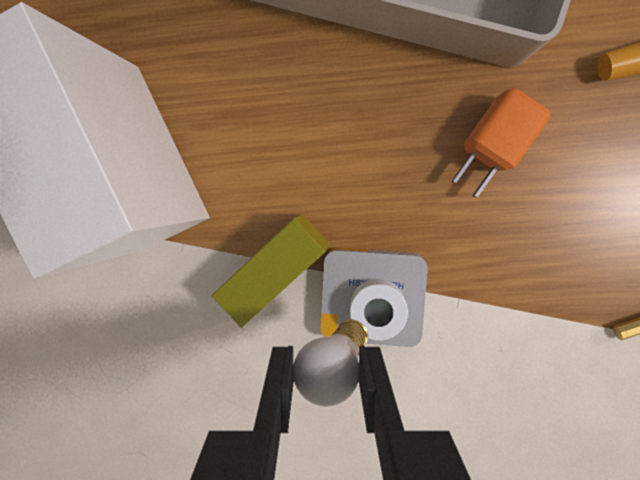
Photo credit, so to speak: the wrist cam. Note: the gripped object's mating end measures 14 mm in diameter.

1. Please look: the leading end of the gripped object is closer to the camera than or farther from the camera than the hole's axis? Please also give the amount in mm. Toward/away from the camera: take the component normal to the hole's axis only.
farther, 1.4 mm
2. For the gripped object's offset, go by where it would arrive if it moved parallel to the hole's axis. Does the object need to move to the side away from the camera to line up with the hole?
No
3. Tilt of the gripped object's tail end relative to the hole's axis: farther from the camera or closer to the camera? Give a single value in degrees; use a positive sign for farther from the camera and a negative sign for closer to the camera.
13
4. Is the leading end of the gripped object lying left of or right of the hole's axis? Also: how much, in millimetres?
left, 11.7 mm
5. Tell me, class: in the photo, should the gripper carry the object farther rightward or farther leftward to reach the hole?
It should carry it farther rightward.
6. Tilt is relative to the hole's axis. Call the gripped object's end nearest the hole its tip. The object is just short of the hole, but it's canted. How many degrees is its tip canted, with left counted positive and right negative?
-20°
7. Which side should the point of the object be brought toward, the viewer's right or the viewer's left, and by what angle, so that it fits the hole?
The viewer's left, 20°
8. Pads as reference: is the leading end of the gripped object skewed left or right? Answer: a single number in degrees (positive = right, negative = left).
25
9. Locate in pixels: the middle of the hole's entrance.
(378, 312)
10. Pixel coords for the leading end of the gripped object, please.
(354, 332)
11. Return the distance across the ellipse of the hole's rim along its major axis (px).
30 px
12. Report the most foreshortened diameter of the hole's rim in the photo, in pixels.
29 px
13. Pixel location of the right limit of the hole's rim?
(393, 312)
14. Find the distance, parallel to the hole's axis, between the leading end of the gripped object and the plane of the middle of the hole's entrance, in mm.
Unclear from nearly end-on: roughly 23 to 47 mm. A side view would help.
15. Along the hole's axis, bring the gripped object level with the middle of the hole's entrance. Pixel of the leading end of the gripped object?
(354, 316)
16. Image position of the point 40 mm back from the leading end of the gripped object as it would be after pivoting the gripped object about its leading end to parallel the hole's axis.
(352, 367)
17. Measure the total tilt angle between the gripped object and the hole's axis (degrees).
24 degrees
